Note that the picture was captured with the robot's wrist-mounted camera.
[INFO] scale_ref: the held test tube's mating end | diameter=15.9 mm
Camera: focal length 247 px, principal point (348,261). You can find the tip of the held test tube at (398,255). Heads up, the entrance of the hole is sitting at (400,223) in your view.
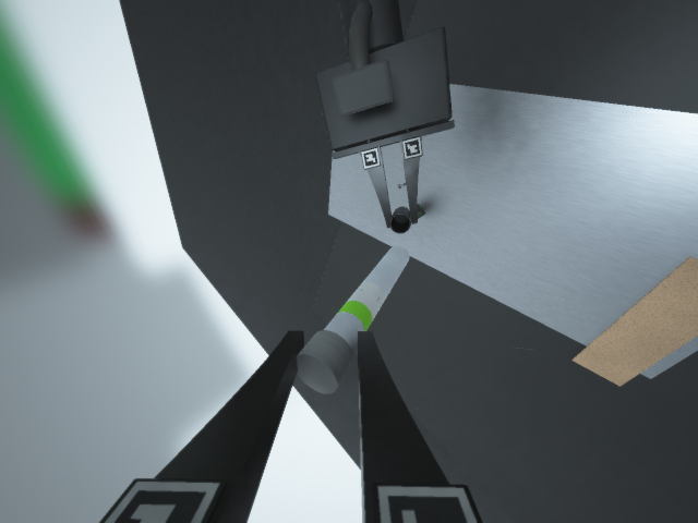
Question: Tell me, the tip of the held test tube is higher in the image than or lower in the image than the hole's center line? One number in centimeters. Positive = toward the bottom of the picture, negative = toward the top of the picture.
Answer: 1.44

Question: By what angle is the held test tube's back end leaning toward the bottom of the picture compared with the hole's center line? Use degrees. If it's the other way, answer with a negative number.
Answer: 8

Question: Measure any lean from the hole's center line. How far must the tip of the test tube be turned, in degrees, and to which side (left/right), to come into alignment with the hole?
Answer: 13 degrees, left
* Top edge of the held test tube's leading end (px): (399,246)
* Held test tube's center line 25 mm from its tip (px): (388,270)
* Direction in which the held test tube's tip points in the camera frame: [0.44, -0.42, 0.80]
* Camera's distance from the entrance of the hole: 23.2 cm

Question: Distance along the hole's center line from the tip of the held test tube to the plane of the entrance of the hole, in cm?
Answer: Unclear when looking along the axis: about 3.30 to 5.70 cm. A look from the side would help.
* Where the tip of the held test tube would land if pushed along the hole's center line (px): (400,239)
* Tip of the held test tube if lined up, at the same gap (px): (398,235)
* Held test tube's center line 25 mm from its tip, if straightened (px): (397,266)
